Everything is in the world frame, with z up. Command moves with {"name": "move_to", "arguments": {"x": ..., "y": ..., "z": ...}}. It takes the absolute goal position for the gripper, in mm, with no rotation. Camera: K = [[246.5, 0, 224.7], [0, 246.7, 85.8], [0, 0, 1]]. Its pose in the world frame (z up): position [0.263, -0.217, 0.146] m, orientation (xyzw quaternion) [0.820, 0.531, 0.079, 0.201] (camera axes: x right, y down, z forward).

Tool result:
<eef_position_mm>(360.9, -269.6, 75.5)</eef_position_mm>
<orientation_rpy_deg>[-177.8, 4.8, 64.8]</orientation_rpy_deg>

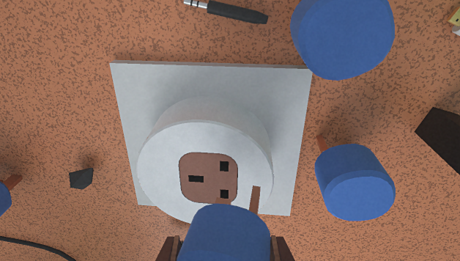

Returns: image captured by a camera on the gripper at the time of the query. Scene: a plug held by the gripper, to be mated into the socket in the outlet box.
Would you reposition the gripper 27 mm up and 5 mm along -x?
{"name": "move_to", "arguments": {"x": 355.9, "y": -269.6, "z": 102.5}}
